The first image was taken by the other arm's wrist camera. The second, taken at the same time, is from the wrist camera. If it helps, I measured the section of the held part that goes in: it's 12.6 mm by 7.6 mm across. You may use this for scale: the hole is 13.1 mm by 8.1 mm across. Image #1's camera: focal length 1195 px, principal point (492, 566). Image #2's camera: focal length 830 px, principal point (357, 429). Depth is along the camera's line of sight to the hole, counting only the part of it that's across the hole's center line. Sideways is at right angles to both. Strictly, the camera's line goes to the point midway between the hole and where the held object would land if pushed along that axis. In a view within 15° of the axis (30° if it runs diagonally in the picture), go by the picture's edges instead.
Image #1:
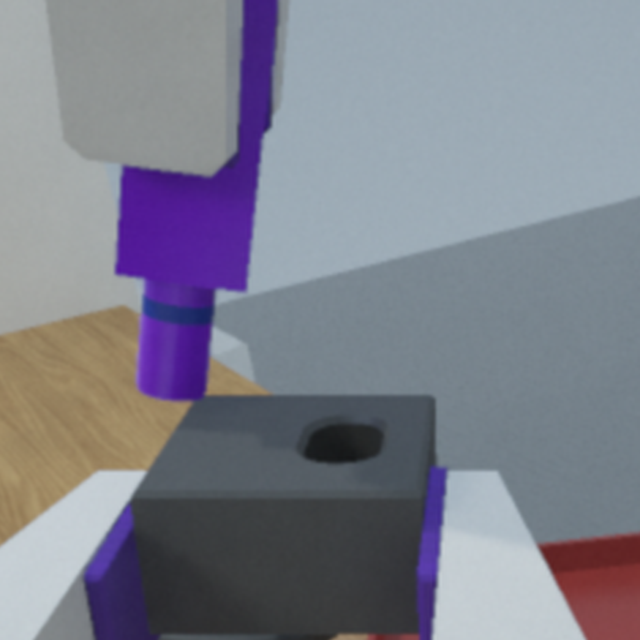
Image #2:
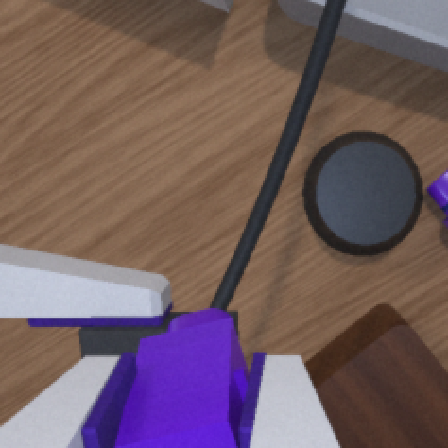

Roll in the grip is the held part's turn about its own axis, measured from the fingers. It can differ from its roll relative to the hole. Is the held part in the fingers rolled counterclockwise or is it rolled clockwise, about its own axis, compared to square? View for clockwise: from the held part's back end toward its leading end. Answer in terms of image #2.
counterclockwise
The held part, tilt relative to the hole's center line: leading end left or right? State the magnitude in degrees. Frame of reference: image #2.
7.6 degrees left
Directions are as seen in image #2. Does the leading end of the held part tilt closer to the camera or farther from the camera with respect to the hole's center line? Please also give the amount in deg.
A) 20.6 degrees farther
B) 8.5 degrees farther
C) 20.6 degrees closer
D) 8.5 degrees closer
D
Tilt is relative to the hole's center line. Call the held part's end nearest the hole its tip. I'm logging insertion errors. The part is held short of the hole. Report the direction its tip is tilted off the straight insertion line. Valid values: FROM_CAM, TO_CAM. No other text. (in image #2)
TO_CAM
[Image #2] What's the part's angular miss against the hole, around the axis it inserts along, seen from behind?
13.0 degrees counterclockwise
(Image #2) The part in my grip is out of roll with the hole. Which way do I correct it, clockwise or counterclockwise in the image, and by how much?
Clockwise, by 13.0°.
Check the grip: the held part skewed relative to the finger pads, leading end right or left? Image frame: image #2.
left
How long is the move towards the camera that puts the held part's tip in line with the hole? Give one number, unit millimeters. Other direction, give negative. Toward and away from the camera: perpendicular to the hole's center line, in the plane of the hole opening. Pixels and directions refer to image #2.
-22.4
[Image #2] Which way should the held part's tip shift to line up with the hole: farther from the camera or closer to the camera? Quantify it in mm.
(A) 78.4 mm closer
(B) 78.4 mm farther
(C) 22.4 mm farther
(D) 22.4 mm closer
C
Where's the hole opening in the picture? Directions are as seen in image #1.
(343, 438)
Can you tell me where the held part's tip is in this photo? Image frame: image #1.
(171, 384)
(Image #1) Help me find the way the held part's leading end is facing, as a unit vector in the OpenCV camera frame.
[-0.19, 0.90, 0.40]
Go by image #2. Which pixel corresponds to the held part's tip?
(201, 328)
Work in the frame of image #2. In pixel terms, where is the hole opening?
(161, 425)
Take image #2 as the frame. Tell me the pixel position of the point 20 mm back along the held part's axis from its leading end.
(195, 380)
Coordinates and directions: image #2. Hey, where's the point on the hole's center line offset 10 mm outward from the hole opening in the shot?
(153, 444)
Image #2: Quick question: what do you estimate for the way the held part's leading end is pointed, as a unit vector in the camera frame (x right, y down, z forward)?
[-0.11, -0.53, 0.84]
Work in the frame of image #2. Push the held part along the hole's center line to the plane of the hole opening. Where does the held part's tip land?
(203, 325)
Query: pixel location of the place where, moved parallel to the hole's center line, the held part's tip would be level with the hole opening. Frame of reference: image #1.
(174, 408)
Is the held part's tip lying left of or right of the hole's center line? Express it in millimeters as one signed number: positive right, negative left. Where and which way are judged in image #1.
-18.0
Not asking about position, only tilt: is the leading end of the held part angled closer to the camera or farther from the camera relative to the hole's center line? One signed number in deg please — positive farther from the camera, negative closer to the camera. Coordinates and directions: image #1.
-0.8
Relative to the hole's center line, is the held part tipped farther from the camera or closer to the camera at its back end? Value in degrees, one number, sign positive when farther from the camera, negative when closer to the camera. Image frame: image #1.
0.8
